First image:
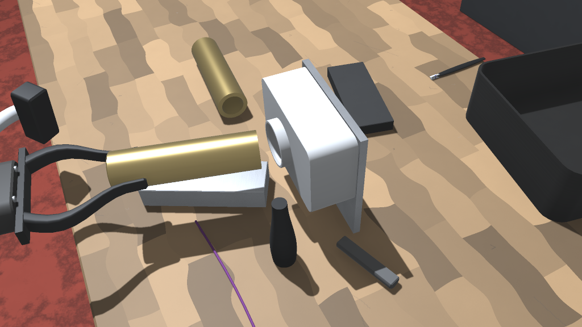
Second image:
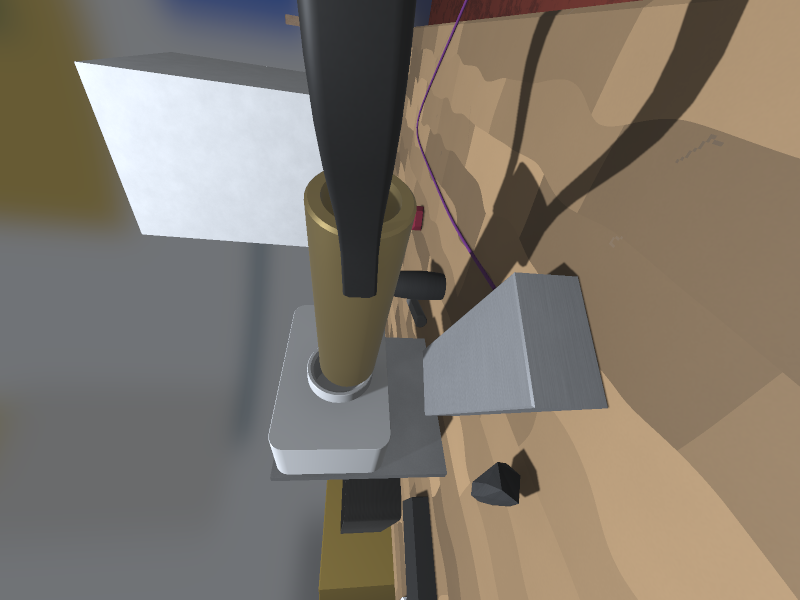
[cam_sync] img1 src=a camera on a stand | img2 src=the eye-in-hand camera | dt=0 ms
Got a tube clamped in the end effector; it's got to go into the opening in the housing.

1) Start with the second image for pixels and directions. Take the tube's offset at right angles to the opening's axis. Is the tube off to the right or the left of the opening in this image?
The right

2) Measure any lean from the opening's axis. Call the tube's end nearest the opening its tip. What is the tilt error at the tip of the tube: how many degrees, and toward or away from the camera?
12° away from the camera

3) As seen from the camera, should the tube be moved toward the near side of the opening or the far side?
far

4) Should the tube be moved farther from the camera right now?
Yes

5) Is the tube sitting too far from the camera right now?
No
